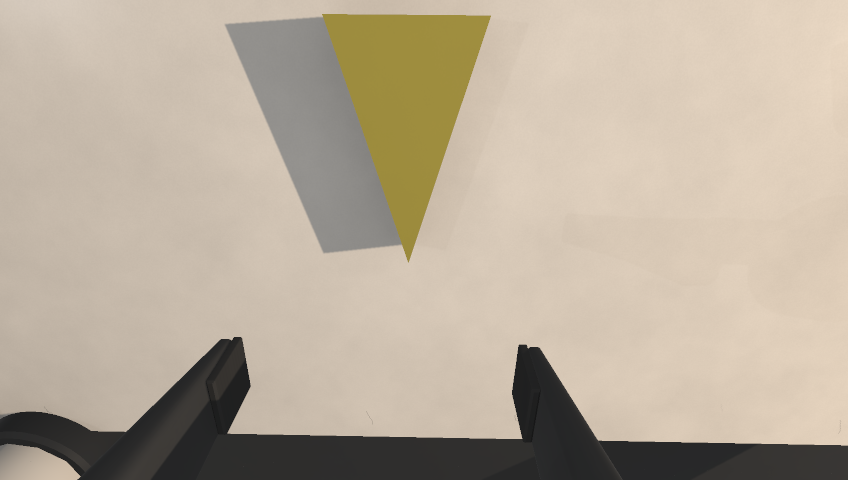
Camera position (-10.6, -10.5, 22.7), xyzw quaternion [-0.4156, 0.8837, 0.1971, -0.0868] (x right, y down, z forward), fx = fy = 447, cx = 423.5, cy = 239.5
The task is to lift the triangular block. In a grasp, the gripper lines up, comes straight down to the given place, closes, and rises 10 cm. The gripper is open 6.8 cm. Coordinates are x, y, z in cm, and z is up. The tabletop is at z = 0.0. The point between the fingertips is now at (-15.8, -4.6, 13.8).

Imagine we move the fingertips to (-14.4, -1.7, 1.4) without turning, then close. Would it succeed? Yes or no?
No

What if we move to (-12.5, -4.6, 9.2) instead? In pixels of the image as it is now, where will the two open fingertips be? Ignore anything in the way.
(221, 205) and (431, 210)

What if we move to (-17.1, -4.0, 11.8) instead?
(288, 356) and (509, 362)

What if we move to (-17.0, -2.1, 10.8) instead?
(259, 362) and (459, 368)

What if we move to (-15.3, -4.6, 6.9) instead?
(304, 236) and (477, 241)

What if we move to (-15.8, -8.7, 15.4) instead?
(353, 313) and (701, 322)
